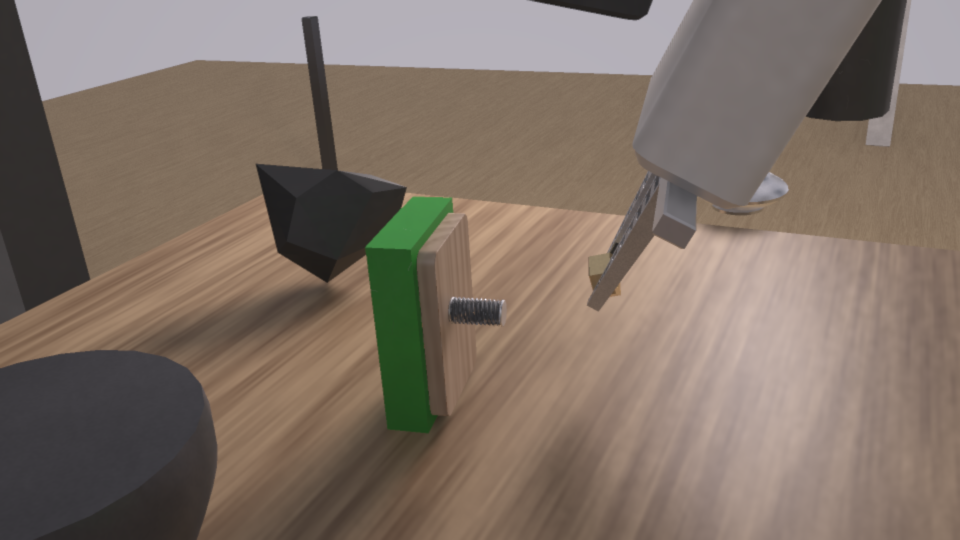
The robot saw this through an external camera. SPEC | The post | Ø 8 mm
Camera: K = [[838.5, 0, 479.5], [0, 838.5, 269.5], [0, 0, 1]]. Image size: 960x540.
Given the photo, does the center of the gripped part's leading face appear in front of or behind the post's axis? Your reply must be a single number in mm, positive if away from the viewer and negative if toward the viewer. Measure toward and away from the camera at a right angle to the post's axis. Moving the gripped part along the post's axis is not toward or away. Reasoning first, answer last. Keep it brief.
Leading end at (594, 277), post at (504, 313)
Gap along the axis ≈ 22.3 mm
Pushed straight on, it lands at (524, 274)
Its miss has a component of 17.9 px away from the viewer
Scale that way ≈ 0.66 px/mm
Offset = 17.9 / 0.66 = 27.1 mm
Final answer: 27.1

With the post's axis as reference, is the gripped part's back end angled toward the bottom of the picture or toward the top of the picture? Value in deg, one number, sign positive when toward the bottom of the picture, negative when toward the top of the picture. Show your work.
Leading end at (594, 277)
10 mm back along its center line: (625, 272)
If it were straight, that would be at (626, 279)
The difference has a component of 7.1 px toward the top of the picture
At about 3.23 px/mm, that's 7.1 / 3.23 = 2.2 mm
Its back end leans asin(2.2 / 10) = 13° that way, so its leading end points toward the bottom of the picture
Final answer: -13

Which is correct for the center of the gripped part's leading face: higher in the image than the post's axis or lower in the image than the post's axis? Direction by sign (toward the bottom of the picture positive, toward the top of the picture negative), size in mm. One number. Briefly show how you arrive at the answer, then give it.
Leading end at (594, 277), post at (504, 313)
Gap along the axis ≈ 22.3 mm
Pushed straight on, it lands at (524, 274)
Its miss has a component of 39.8 px toward the top of the picture
Scale that way ≈ 3.3 px/mm
Offset = 39.8 / 3.3 = 12.1 mm
Final answer: -12.1

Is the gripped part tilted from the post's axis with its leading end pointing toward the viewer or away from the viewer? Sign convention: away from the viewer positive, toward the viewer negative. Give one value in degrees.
7
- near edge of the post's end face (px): (501, 313)
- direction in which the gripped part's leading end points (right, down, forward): [-0.92, 0.18, 0.34]
